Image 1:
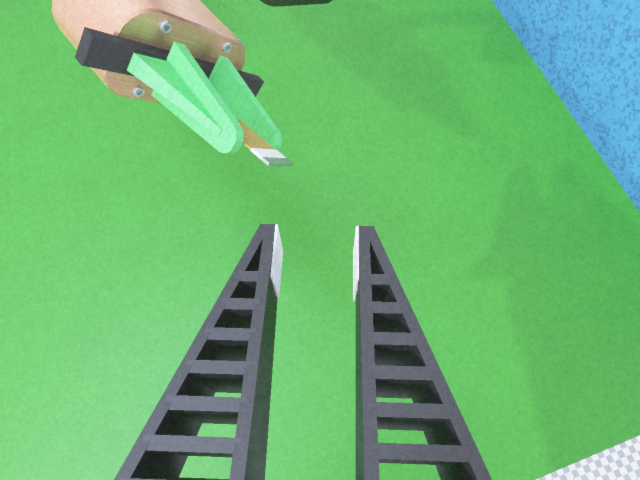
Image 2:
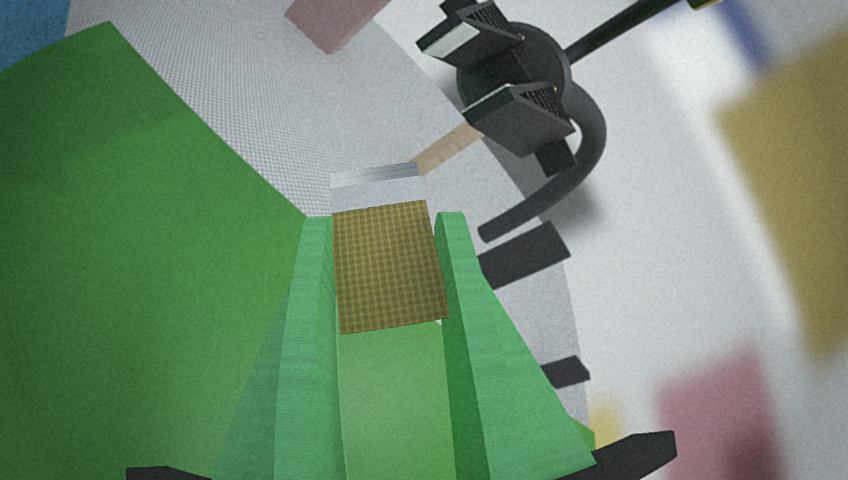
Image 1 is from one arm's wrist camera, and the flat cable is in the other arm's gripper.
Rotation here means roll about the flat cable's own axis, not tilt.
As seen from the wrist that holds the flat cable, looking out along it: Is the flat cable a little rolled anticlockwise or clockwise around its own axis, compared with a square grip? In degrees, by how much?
4° anticlockwise
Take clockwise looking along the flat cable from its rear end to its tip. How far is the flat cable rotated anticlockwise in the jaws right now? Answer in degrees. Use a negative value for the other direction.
4
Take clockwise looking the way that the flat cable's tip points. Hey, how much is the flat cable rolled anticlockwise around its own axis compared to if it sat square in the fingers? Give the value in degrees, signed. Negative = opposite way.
4
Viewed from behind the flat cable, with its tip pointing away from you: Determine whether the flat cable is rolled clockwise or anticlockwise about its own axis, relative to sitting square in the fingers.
anticlockwise
